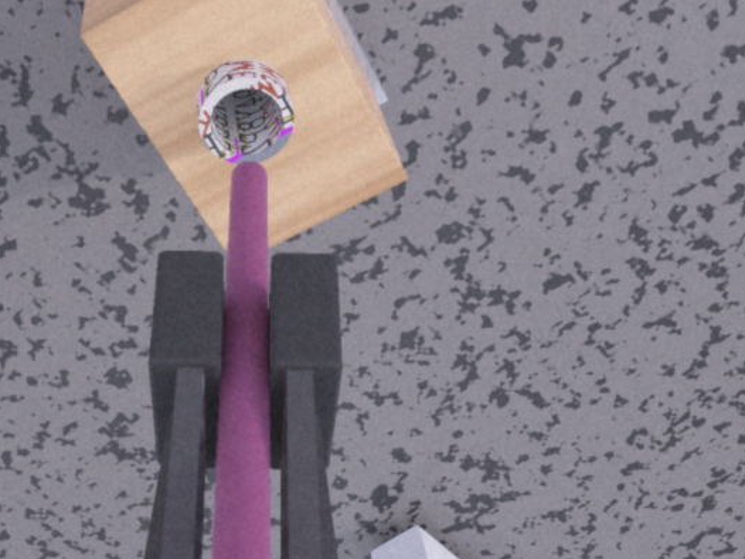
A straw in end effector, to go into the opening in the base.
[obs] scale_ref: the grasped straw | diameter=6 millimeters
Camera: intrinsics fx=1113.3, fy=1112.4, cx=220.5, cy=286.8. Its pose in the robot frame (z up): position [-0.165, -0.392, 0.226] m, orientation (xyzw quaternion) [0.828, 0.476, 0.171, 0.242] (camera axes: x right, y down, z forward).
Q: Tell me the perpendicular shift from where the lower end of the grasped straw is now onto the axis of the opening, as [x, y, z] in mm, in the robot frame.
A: [-5.3, 3.1, 0.0]

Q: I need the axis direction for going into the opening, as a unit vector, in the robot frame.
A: [0.00, 0.00, -1.00]

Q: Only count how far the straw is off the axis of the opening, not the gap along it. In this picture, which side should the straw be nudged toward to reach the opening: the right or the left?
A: It should be nudged toward the right.

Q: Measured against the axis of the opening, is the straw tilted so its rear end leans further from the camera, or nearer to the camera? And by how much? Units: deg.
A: 2° nearer

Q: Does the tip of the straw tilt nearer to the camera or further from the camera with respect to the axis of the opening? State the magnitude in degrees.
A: 2° further

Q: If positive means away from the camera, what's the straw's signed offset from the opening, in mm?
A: +6.0 mm

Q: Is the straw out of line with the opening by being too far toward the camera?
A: No

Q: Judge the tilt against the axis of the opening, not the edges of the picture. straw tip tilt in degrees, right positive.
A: 4

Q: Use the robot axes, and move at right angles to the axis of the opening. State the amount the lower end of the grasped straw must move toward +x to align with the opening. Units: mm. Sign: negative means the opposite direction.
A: -5.3
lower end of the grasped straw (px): (249, 177)
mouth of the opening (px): (246, 122)
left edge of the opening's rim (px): (210, 128)
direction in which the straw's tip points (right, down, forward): [0.03, -0.54, 0.84]
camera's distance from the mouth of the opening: 18.9 cm
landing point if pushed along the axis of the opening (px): (245, 154)
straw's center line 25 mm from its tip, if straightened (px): (261, 259)
